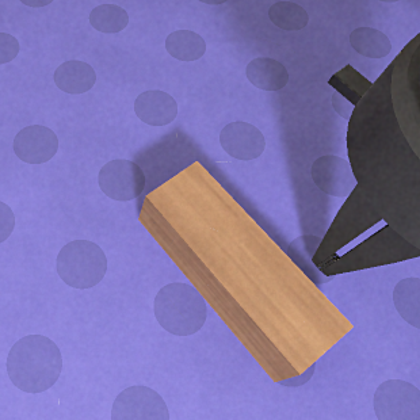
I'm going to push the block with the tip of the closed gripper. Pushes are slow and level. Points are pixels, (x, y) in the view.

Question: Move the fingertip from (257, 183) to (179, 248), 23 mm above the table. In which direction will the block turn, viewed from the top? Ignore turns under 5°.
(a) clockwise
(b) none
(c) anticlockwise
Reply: c
